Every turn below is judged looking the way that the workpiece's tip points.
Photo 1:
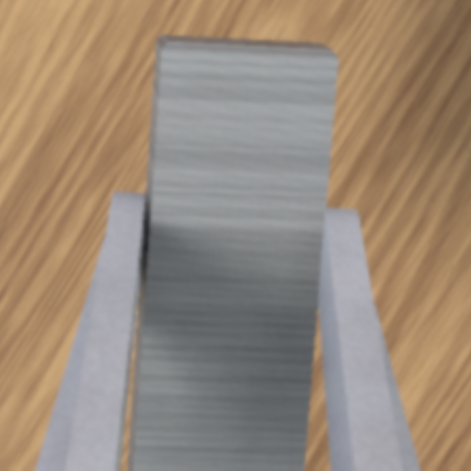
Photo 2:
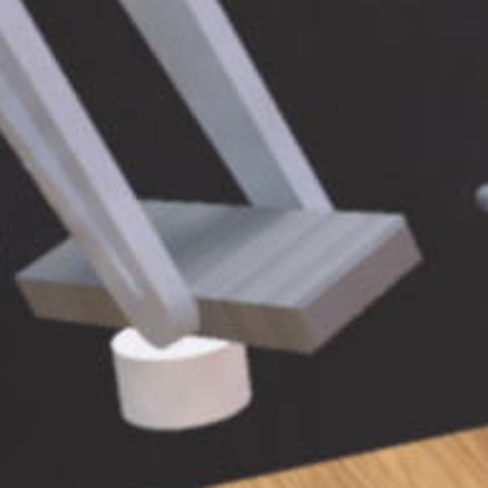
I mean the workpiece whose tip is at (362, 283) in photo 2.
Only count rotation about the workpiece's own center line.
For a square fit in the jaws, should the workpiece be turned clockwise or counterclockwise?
counterclockwise
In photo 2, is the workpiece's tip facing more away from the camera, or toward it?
toward
